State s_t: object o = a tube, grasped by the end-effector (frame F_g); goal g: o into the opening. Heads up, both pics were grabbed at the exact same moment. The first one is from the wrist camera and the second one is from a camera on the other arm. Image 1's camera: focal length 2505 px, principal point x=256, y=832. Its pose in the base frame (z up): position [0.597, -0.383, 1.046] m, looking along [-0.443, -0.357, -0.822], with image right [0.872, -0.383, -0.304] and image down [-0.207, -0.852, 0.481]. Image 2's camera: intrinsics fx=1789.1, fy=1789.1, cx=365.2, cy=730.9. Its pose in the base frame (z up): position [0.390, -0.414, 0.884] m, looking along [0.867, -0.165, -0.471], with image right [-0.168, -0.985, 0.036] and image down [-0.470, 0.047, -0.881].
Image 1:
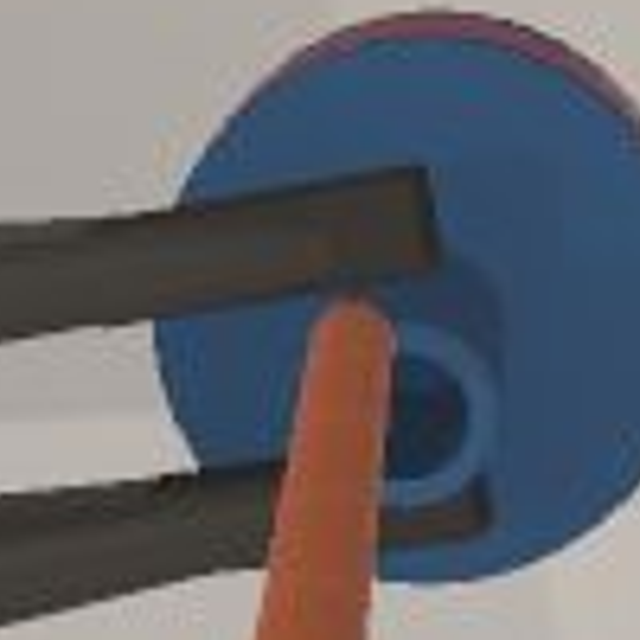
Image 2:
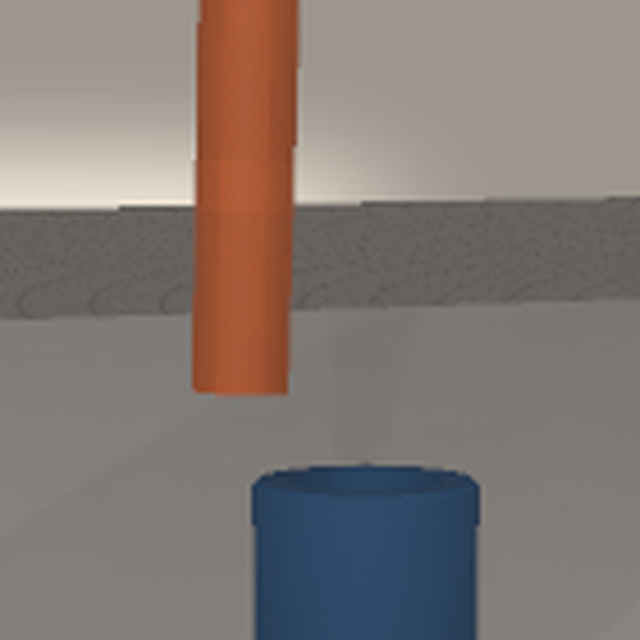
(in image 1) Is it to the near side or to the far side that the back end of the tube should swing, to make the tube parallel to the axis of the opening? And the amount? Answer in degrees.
1 degree to the near side
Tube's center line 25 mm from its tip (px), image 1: x=339, y=434

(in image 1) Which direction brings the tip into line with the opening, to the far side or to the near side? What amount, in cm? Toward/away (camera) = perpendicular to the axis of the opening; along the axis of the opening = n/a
0.73 cm to the far side

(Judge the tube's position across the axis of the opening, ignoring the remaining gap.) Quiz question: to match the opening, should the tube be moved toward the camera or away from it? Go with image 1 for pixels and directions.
Away from it
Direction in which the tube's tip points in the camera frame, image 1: [0.07, -0.46, 0.89]
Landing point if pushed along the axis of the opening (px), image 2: x=241, y=484

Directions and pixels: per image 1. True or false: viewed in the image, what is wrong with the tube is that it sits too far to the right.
False

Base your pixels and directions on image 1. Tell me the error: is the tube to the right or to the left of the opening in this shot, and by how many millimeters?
To the left, 6.1 millimeters
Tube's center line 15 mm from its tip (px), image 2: x=245, y=178
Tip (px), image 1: x=352, y=342
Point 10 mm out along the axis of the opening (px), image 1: x=397, y=449
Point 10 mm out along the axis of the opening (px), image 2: x=365, y=344

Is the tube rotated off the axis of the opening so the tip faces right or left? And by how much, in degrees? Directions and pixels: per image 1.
3 degrees left

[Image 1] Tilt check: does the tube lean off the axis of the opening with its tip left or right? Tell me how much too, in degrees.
3 degrees left
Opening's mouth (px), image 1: x=404, y=417
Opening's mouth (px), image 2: x=365, y=479
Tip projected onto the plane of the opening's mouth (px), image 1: x=358, y=323
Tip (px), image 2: x=240, y=392
